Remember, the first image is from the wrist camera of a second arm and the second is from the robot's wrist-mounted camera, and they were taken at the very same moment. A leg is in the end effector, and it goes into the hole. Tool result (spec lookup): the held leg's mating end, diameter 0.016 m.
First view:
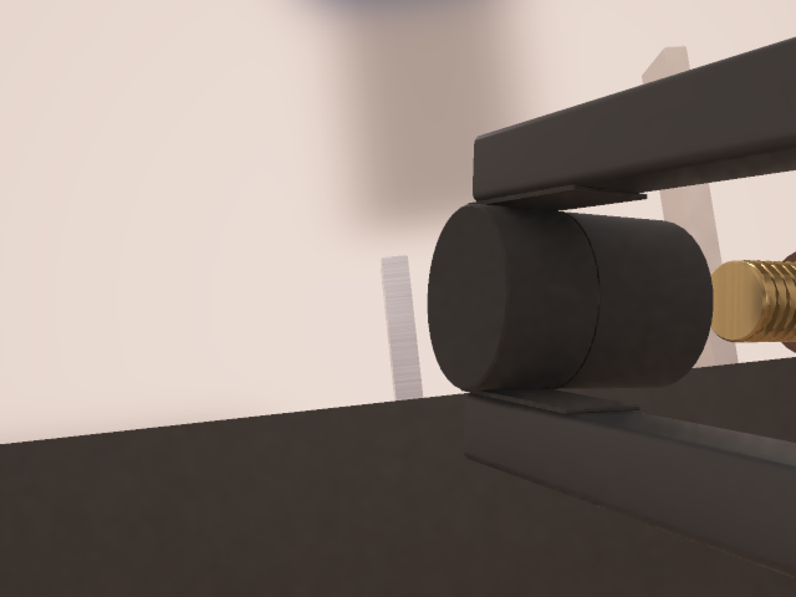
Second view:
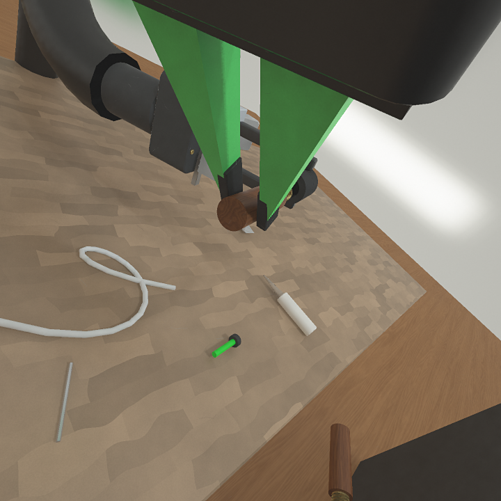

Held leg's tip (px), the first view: (731, 301)
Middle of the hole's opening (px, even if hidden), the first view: (652, 303)
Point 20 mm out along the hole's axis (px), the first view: (740, 307)
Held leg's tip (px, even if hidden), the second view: (283, 191)
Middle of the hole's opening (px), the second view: (289, 187)
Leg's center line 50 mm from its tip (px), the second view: (256, 203)
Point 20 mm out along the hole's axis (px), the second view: (280, 191)
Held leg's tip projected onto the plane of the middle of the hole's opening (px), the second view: (292, 187)
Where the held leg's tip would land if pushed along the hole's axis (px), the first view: (644, 297)
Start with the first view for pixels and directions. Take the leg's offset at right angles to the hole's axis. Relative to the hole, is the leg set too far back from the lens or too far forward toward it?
Too far back from the lens, 2.1 mm.
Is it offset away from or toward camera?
Away
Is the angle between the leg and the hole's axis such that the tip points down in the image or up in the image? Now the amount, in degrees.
Down, 1°
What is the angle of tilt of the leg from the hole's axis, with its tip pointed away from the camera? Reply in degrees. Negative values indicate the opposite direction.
-1
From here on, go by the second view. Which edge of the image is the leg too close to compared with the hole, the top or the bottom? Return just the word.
bottom
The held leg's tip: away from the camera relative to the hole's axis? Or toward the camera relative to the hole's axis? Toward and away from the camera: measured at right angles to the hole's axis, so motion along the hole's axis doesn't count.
Toward
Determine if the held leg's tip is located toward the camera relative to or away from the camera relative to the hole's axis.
Toward
